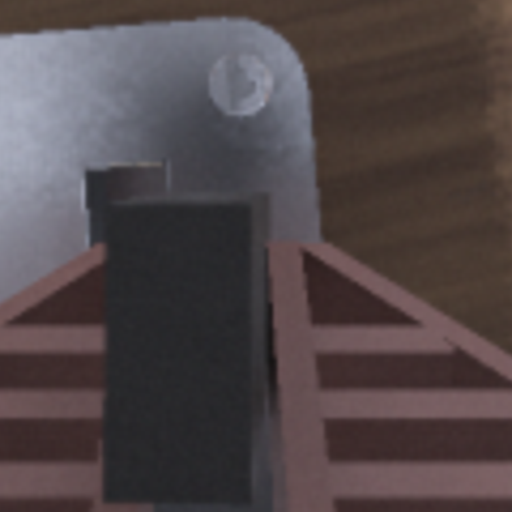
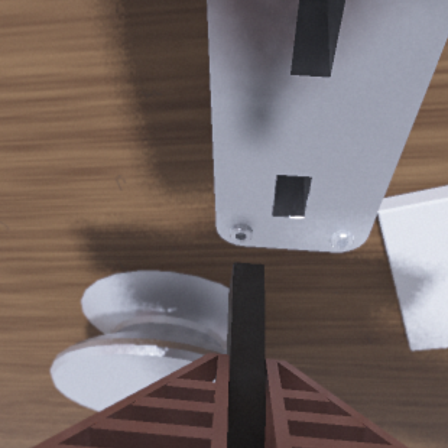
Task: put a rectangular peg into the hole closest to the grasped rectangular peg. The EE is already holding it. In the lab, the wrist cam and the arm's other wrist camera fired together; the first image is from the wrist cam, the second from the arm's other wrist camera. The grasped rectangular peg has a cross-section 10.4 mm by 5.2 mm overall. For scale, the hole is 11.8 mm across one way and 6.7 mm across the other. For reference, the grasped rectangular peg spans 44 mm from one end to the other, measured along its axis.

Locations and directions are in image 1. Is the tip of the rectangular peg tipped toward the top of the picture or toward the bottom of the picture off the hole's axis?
Down
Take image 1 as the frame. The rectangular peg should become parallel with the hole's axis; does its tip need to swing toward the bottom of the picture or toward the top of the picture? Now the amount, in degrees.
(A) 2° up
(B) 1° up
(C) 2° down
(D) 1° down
A
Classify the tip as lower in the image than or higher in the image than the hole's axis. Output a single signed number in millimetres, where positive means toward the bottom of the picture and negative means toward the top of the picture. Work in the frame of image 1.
0.4
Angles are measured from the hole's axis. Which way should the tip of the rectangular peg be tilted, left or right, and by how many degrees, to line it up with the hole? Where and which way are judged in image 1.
Left, 3 degrees
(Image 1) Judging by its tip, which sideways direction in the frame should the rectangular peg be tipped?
Left
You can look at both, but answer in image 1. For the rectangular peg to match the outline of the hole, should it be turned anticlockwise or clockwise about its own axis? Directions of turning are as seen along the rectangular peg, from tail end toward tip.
Anticlockwise
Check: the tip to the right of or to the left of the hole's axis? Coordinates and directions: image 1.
Right
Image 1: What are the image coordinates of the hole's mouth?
[130, 239]
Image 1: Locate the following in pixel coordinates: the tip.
[231, 271]
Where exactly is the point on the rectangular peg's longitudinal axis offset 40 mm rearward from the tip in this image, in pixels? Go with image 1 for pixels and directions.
[185, 340]
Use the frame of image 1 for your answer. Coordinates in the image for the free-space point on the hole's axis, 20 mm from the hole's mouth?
[112, 263]
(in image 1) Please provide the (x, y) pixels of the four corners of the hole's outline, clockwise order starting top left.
[83, 169], [165, 162], [177, 310], [94, 317]
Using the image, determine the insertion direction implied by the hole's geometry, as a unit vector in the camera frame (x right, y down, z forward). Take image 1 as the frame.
[0.00, 0.06, 1.00]
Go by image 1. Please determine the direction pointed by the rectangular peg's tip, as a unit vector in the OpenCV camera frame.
[0.06, 0.10, 0.99]
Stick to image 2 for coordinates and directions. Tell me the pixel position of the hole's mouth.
[291, 197]
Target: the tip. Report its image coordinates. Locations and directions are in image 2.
[245, 278]
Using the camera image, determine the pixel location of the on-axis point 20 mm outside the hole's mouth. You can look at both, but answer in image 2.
[289, 282]
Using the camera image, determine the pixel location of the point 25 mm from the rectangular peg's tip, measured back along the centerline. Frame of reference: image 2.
[243, 422]
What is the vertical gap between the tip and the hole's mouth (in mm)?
20.6 mm
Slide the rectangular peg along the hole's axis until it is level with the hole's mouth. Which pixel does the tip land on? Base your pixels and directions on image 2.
[252, 191]
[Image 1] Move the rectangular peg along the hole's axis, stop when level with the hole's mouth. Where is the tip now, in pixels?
[228, 245]
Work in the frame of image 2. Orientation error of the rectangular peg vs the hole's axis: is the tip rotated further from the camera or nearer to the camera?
Nearer
